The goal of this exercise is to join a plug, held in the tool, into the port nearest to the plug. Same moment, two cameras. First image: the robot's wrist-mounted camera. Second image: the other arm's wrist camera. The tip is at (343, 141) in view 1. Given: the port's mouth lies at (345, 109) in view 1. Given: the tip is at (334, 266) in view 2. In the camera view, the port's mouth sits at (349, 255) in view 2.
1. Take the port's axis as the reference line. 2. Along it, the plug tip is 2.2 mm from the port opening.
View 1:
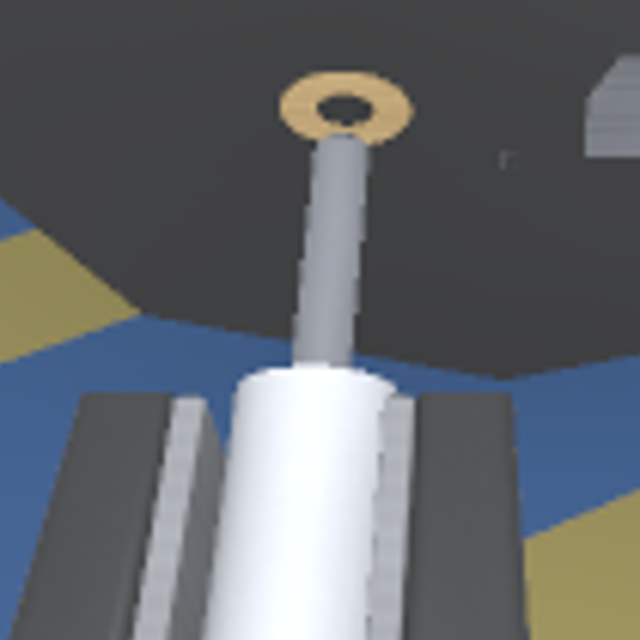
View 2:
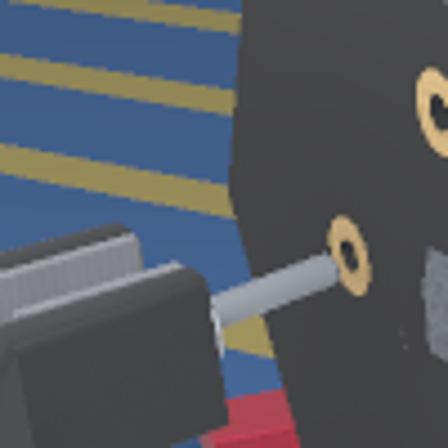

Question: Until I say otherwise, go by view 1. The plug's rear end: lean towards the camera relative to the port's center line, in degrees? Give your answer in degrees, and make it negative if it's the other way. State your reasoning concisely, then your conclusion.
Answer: Tip at (343, 141)
30 mm back along its center line: (297, 602)
If it were straight, that would be at (295, 588)
The difference has a component of 17.3 px away from the camera
At about 5.89 px/mm, that's 17.3 / 5.89 = 2.9 mm
Its rear end leans asin(2.9 / 30) = 6° that way, so its tip points towards the camera
=> -6
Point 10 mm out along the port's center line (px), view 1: (332, 232)
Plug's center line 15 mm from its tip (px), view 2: (224, 309)
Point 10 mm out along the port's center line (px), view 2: (276, 276)
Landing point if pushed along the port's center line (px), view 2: (350, 262)
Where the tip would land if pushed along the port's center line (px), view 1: (345, 116)
